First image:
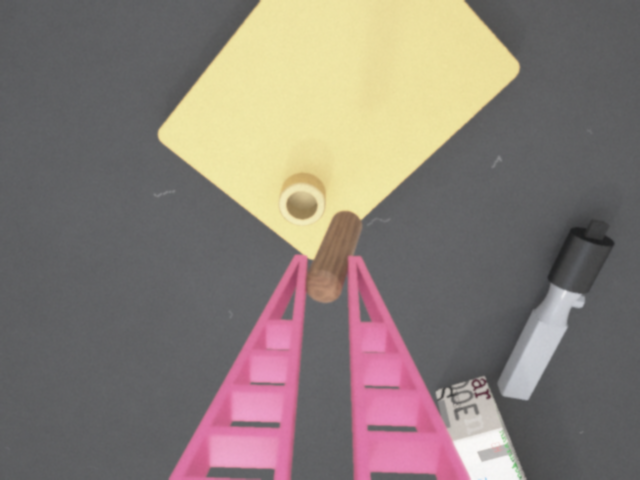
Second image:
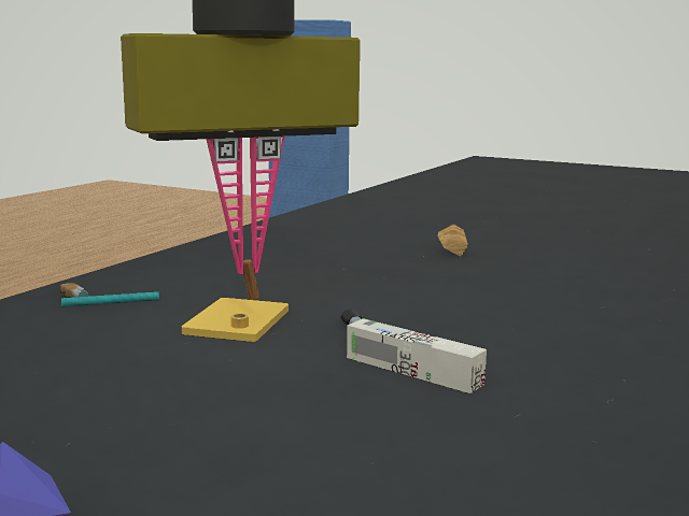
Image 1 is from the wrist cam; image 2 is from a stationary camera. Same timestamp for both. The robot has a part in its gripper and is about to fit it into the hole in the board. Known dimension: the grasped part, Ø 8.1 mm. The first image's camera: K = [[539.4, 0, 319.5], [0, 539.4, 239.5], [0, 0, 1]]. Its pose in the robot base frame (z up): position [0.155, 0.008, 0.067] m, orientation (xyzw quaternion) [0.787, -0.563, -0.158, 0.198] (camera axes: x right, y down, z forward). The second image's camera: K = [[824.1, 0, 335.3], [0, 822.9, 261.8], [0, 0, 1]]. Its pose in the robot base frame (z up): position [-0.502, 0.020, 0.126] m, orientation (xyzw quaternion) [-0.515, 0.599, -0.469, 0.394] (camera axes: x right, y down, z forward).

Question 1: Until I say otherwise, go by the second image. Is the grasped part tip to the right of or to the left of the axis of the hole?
Right
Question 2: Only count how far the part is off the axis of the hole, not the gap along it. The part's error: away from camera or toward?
Away from the camera.
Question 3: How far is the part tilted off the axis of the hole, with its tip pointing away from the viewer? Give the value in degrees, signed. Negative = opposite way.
+4
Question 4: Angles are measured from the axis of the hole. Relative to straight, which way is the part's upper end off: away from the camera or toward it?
Its upper end is off toward the camera.
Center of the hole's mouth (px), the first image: (301, 205)
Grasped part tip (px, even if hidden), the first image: (347, 223)
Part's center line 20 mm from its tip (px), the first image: (331, 263)
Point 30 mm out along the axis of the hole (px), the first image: (294, 262)
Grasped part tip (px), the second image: (254, 298)
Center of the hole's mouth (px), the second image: (239, 315)
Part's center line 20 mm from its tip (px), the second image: (249, 273)
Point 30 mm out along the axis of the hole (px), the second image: (238, 277)
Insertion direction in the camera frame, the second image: [-0.01, 0.97, 0.25]
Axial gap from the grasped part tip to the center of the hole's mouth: 11.8 mm
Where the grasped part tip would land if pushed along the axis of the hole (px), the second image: (254, 313)
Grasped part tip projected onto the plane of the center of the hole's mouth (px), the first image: (346, 203)
